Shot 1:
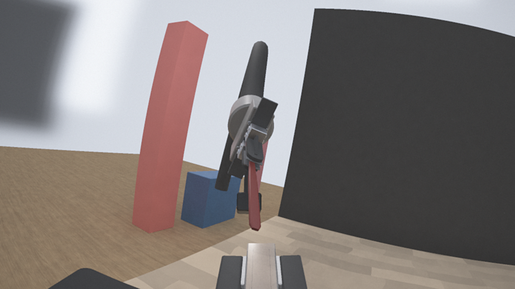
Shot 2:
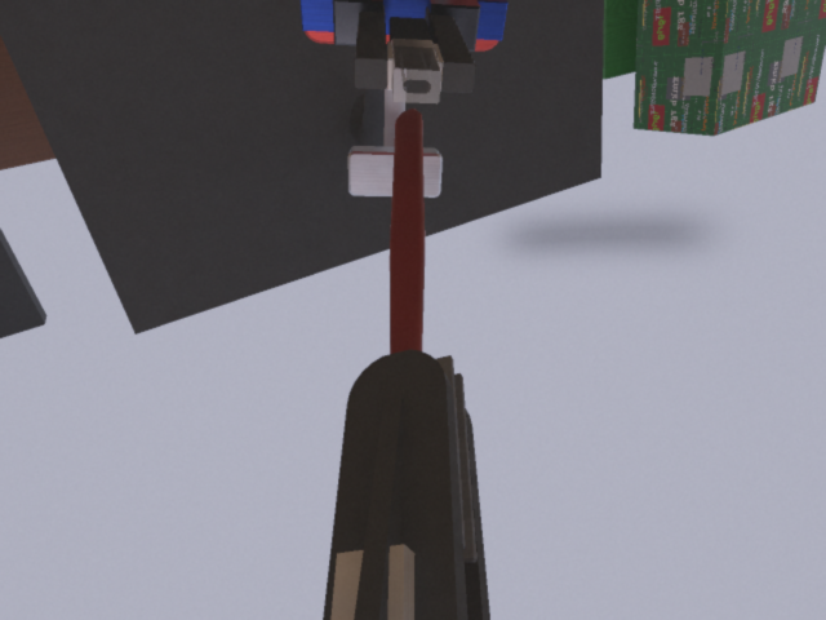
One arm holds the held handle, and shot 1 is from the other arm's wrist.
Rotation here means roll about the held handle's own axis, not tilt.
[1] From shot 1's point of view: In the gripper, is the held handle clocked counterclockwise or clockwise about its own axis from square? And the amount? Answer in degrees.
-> 0°
